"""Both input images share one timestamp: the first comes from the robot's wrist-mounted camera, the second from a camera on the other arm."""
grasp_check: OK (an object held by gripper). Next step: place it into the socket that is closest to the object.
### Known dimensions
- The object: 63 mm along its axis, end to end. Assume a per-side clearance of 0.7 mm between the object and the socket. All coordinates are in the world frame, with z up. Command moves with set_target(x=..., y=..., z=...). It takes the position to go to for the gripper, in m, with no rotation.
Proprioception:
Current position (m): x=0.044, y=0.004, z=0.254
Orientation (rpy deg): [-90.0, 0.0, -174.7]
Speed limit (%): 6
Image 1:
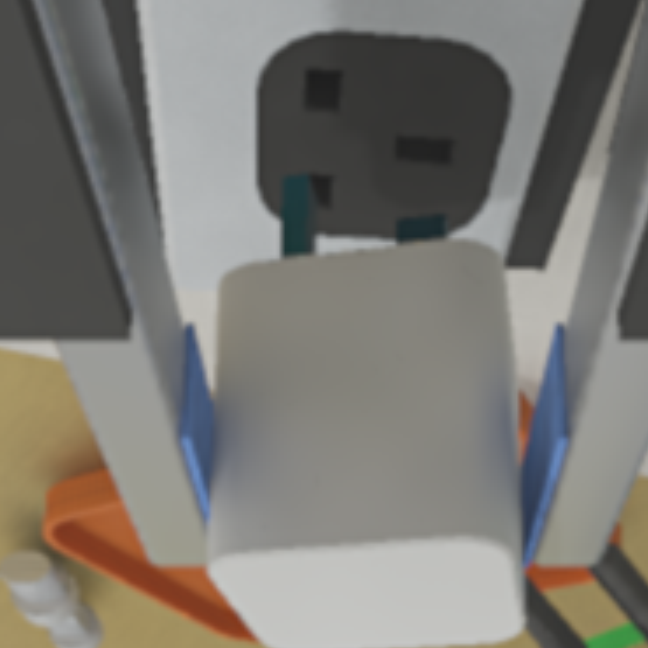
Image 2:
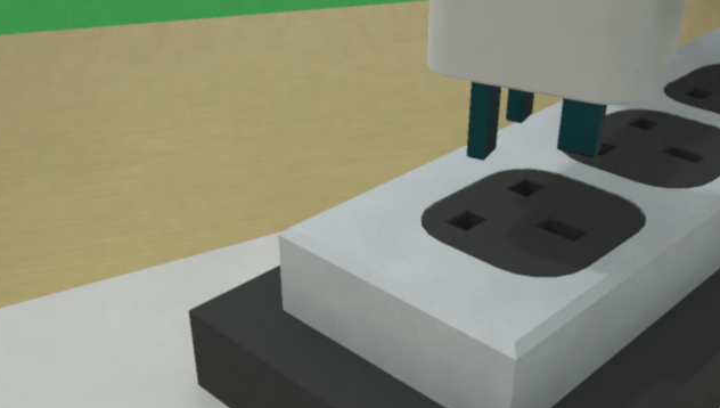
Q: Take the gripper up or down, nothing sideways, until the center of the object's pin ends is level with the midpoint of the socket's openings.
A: set_target(x=0.044, y=0.004, z=0.238)
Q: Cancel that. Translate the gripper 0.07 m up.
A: set_target(x=0.044, y=0.004, z=0.324)
